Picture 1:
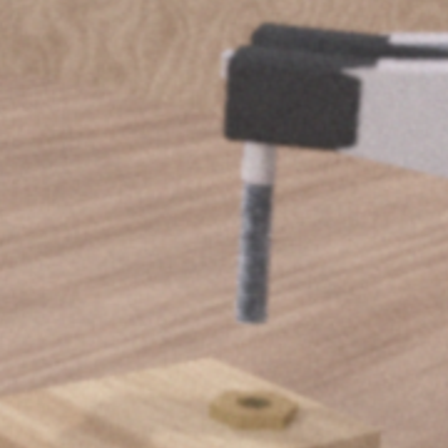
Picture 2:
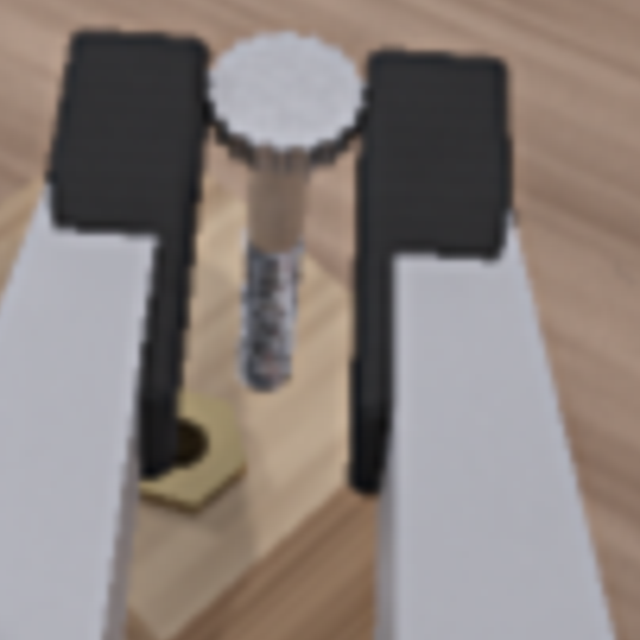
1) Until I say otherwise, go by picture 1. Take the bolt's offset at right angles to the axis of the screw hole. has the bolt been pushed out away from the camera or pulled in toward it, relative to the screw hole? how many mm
pushed out away from the camera, 6.1 mm
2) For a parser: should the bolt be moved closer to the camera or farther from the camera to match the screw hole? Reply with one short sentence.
It should be moved closer to the camera.
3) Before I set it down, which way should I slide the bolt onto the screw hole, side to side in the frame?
Right
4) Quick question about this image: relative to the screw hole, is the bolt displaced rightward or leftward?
It's displaced leftward.
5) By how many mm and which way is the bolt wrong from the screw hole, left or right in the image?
1.0 mm left
